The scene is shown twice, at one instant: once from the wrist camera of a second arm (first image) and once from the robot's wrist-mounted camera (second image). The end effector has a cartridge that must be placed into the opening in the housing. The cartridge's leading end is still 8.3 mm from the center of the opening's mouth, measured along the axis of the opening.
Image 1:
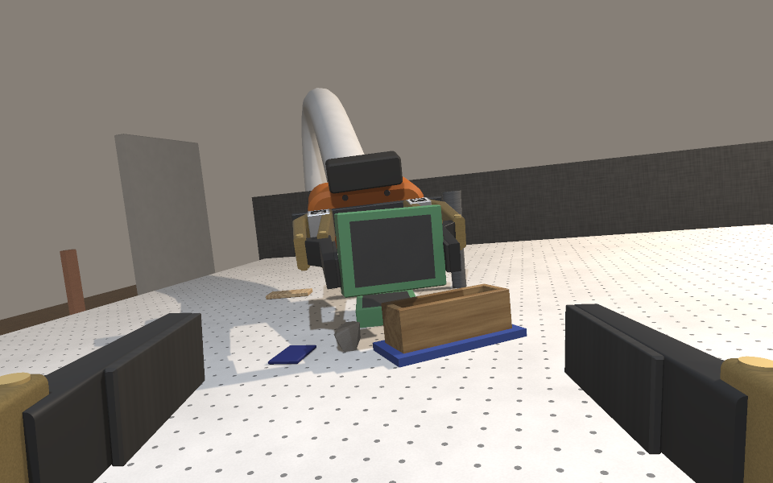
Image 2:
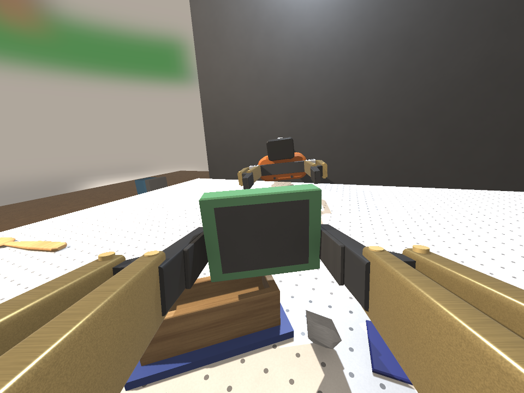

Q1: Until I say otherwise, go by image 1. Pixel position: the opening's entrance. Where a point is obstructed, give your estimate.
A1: (445, 295)

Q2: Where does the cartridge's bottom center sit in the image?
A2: (394, 289)

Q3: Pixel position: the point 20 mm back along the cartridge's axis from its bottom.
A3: (391, 255)

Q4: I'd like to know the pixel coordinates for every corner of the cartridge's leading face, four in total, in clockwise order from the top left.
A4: (342, 294), (438, 282), (444, 285), (345, 297)

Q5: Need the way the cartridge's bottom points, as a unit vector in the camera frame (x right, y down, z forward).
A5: [0.08, 0.99, 0.09]

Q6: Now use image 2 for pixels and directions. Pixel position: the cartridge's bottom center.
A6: (265, 269)

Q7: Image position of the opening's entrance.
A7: (211, 289)

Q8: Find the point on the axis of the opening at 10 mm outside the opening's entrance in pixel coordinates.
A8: (209, 274)

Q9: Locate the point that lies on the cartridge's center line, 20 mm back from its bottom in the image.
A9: (263, 238)

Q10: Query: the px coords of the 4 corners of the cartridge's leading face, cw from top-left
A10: (215, 269), (310, 257), (317, 269), (213, 282)

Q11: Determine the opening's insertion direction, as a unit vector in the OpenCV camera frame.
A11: [0.04, 0.96, 0.28]

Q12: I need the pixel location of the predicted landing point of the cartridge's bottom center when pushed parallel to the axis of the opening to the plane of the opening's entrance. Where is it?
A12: (266, 281)

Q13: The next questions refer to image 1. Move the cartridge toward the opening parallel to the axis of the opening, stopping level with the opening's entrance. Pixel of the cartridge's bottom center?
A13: (395, 303)

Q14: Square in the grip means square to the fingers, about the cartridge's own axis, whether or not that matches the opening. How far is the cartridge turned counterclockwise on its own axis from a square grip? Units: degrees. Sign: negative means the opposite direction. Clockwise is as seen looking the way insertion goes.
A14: 6

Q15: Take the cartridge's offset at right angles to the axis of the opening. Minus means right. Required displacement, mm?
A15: -29.8 mm

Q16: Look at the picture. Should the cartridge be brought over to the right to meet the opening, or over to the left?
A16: right

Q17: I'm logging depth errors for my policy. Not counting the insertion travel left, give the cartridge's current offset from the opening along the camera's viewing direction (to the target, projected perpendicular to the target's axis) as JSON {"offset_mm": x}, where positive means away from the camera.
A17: {"offset_mm": -10.6}

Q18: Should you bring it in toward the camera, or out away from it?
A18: Out away from it

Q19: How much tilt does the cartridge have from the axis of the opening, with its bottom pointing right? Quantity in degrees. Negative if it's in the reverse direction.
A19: -1

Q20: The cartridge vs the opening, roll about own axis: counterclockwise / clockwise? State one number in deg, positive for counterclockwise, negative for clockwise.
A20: -10
